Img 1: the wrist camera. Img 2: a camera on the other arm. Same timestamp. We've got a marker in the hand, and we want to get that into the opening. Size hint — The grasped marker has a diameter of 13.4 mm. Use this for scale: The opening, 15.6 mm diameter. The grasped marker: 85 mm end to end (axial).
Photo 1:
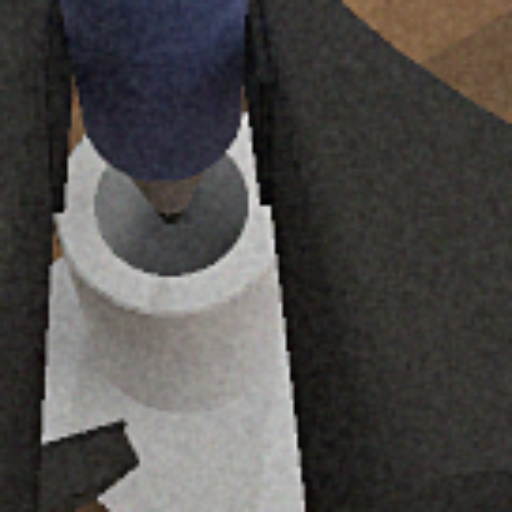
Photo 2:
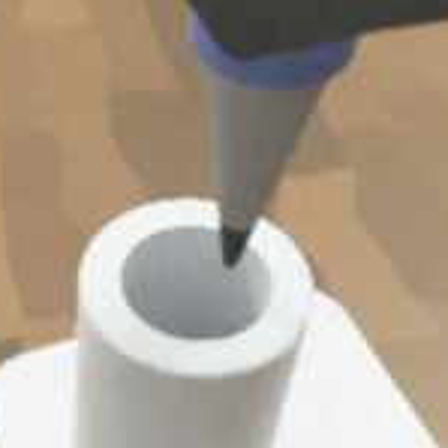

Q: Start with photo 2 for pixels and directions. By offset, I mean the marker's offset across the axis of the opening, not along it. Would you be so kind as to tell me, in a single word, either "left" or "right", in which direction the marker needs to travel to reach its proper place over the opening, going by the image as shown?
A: left
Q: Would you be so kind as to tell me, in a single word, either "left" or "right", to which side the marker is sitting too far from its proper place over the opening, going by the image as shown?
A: right
